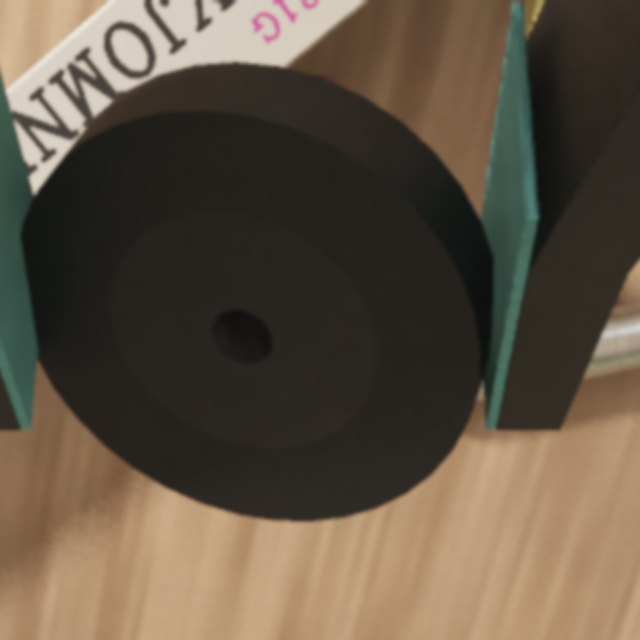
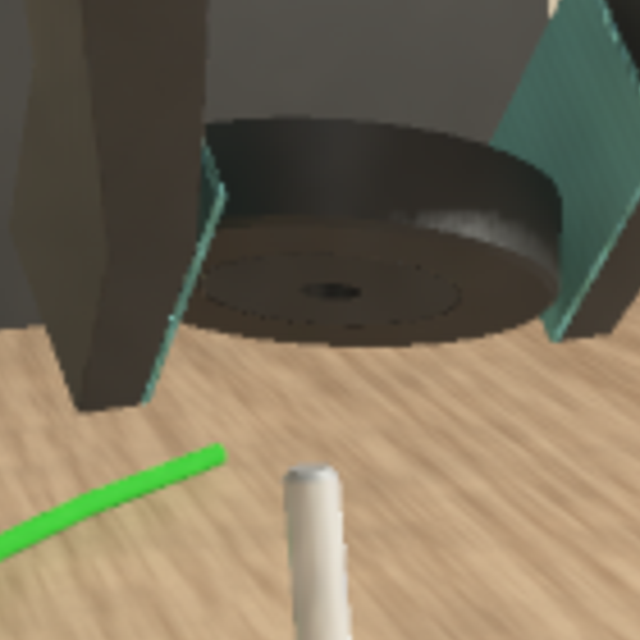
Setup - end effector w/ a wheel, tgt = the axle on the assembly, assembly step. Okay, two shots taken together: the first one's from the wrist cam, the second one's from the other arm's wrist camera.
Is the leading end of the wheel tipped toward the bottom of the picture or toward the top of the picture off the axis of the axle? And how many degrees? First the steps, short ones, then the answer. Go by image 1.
Leading end at (273, 279)
10 mm back along its center line: (242, 336)
If it were straight, that would be at (269, 304)
The difference has a component of 34.3 px toward the bottom of the picture
At about 10.4 px/mm, that's 34.3 / 10.4 = 3.3 mm
Its back end leans asin(3.3 / 10) = 19° that way, so its leading end points toward the top of the picture
Answer: 19° up
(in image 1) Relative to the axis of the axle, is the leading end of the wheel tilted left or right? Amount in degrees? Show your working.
Leading end at (273, 279)
10 mm back along its center line: (242, 336)
If it were straight, that would be at (269, 304)
The difference has a component of 27.8 px left
At about 10.59 px/mm, that's 27.8 / 10.59 = 2.6 mm
Its back end leans asin(2.6 / 10) = 15° that way, so its leading end points right
Answer: 15° right
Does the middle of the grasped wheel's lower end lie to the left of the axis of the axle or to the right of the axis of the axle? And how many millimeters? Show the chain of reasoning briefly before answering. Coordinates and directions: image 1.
Leading end at (273, 279), axle at (313, 242)
Gap along the axis ≈ 17.5 mm
Pushed straight on, it lands at (278, 242)
Its miss has a component of 34.2 px left
Scale that way ≈ 9.11 px/mm
Offset = 34.2 / 9.11 = 3.8 mm
Answer: 3.8 mm left
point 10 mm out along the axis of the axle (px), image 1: (311, 262)
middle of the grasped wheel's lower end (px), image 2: (330, 291)
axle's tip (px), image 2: (309, 467)
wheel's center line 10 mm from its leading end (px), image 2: (334, 194)
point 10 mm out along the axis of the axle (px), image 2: (302, 370)
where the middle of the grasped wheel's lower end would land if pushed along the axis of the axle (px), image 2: (343, 462)
